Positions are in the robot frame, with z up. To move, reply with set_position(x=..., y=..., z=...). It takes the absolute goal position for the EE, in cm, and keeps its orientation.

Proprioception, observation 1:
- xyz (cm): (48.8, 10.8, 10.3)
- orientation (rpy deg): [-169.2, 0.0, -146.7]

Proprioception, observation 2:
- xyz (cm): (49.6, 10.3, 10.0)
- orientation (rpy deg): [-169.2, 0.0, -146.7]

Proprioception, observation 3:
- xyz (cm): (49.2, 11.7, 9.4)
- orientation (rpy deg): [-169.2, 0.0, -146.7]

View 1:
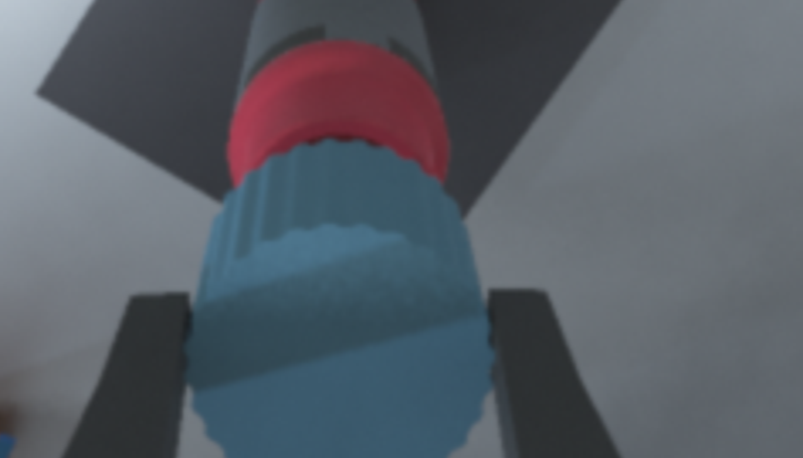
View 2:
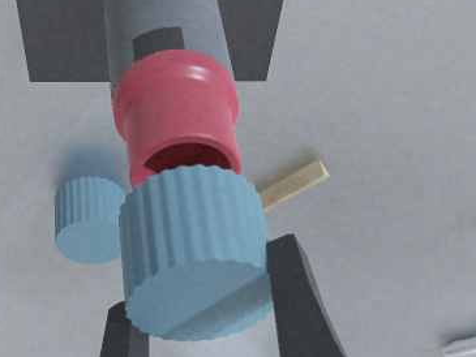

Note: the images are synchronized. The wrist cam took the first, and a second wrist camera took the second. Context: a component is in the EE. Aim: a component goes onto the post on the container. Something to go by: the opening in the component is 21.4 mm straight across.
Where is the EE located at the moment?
(49.2, 11.7, 9.4)
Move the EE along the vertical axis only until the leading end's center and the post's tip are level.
set_position(x=49.2, y=11.7, z=8.4)
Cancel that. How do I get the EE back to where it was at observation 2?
set_position(x=49.6, y=10.3, z=10.0)
